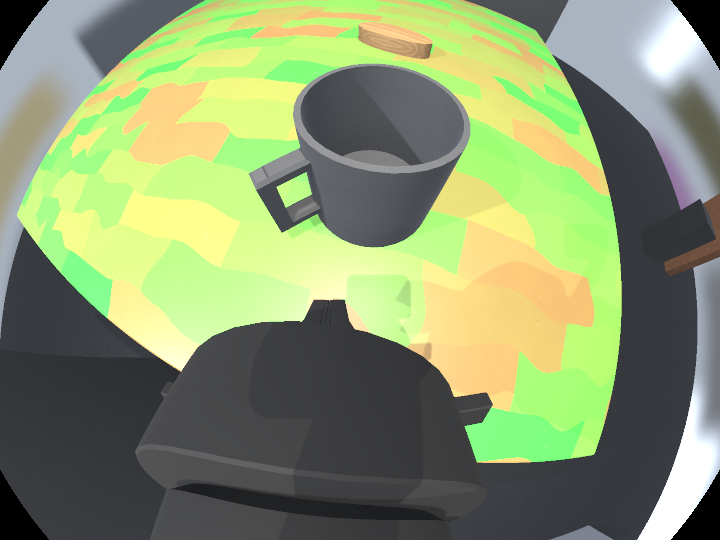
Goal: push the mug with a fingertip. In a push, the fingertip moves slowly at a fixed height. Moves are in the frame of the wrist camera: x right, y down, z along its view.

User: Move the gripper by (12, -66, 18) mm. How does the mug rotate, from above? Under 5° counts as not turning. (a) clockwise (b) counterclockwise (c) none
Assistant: c
